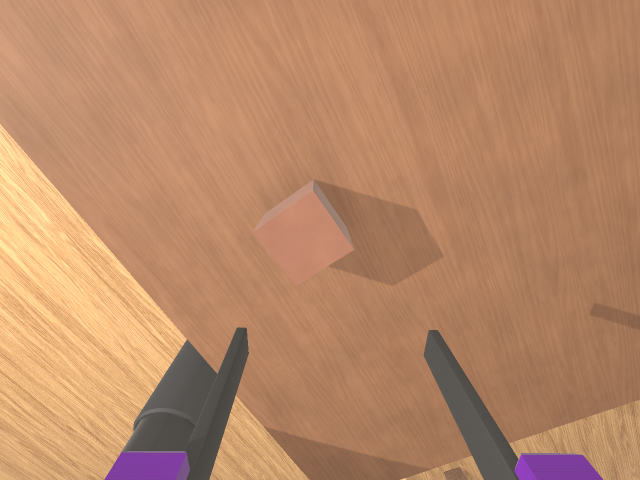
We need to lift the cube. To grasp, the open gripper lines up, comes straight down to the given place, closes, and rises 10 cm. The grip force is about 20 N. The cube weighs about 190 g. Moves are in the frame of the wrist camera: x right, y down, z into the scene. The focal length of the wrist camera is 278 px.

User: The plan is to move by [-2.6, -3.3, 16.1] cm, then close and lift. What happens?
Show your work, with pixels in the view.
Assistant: Open fingertips: [264, 247] and [337, 248]
Their height above the table: 1.9 cm
Way in: a finger hits the cube at [341, 257].
Answer: A finger hits the cube on the way in.

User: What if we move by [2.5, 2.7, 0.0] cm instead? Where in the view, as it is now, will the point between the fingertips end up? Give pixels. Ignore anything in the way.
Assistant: [397, 406]

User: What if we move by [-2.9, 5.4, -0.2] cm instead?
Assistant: [266, 477]

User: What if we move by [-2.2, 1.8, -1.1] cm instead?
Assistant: [279, 402]

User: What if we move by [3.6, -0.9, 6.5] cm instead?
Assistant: [387, 289]

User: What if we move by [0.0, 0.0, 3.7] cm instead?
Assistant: [333, 316]

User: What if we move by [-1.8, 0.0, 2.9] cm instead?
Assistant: [298, 320]

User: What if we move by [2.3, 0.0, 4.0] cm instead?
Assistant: [373, 314]

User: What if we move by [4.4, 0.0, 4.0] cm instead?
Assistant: [412, 314]
